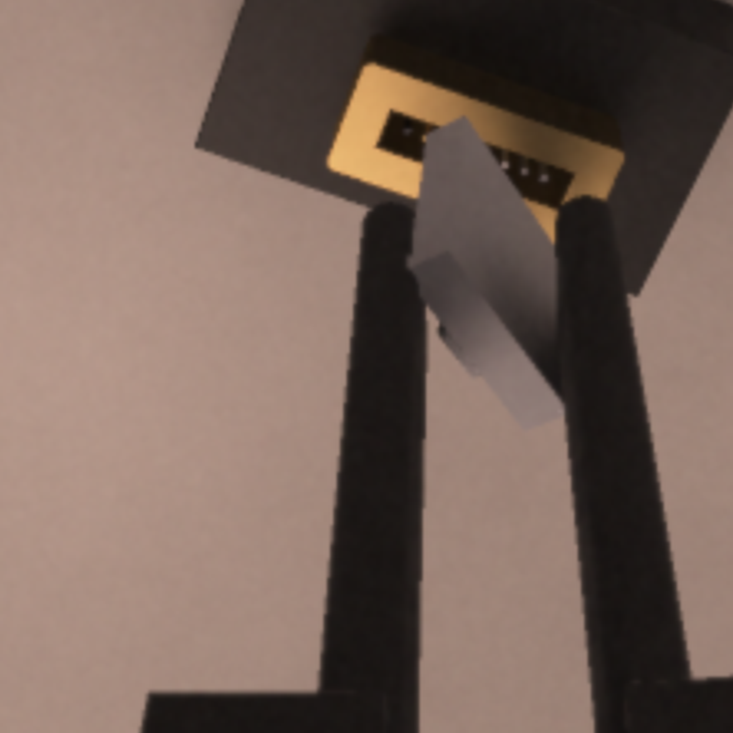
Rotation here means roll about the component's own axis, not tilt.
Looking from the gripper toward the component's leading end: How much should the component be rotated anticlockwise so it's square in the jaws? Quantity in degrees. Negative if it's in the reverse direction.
-29
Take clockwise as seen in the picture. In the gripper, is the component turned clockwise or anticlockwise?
anticlockwise
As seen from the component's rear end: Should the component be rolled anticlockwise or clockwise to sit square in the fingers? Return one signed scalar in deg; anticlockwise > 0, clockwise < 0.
-29
